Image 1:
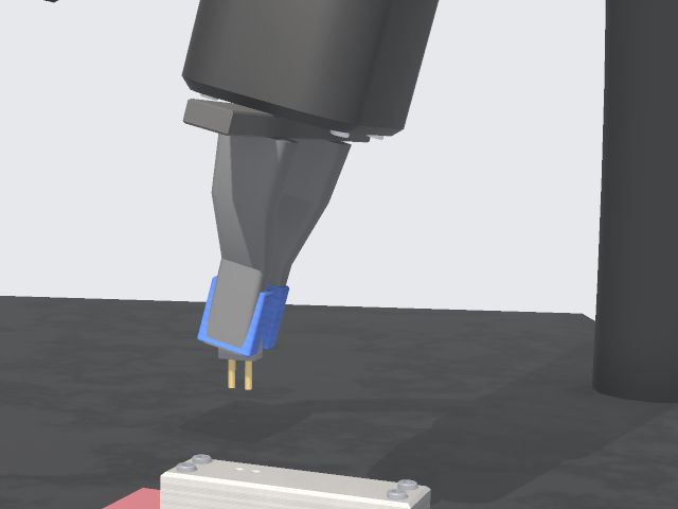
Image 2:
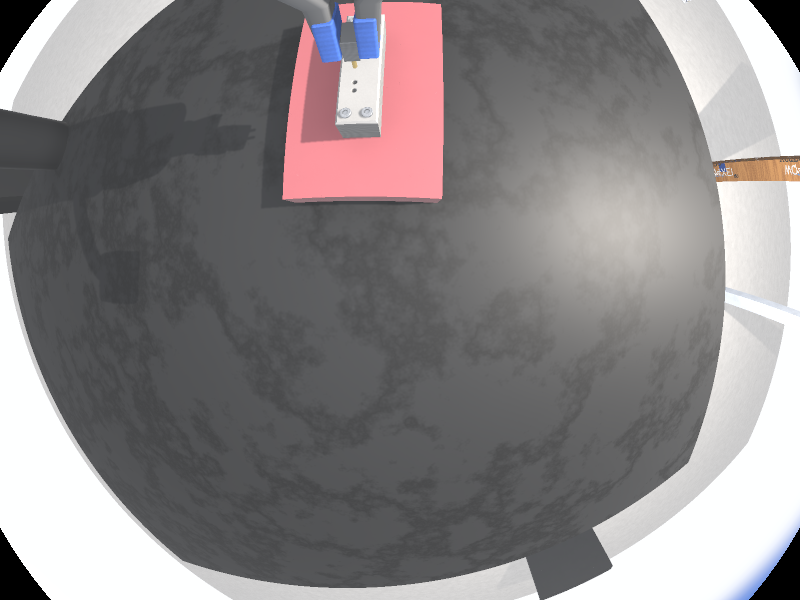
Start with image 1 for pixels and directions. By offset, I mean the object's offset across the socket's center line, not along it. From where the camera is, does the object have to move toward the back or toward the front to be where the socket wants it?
back
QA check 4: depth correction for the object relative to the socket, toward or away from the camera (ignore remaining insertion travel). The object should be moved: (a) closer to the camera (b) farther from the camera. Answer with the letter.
b
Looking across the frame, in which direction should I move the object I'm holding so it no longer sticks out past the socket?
To the right.
